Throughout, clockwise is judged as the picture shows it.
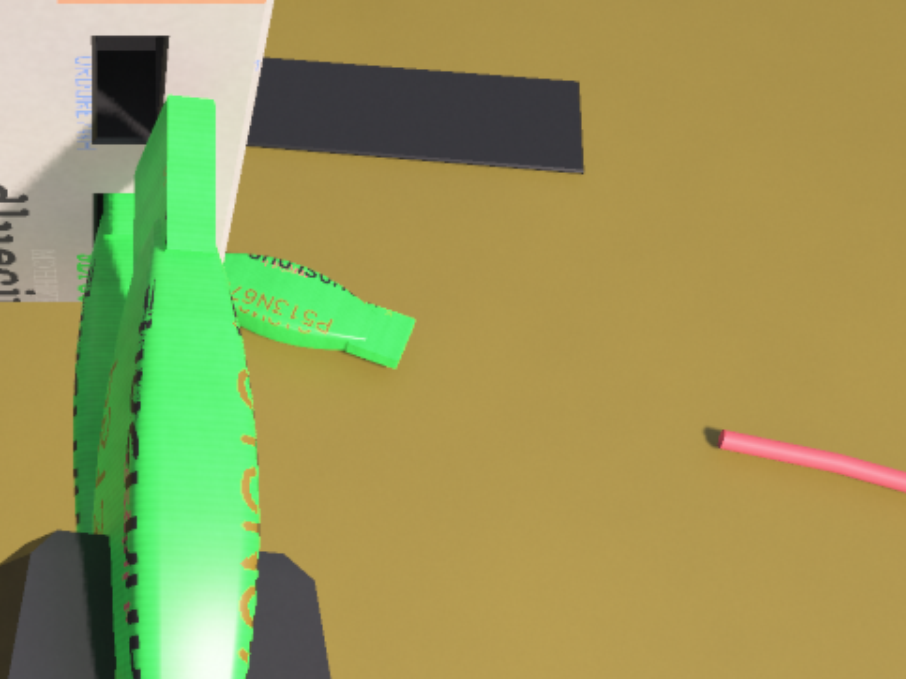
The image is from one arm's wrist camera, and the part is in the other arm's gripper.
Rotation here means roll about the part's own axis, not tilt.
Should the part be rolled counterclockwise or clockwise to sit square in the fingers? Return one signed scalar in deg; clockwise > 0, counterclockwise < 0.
+14.8

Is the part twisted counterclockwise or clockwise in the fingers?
counterclockwise

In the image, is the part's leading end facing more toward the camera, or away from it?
away
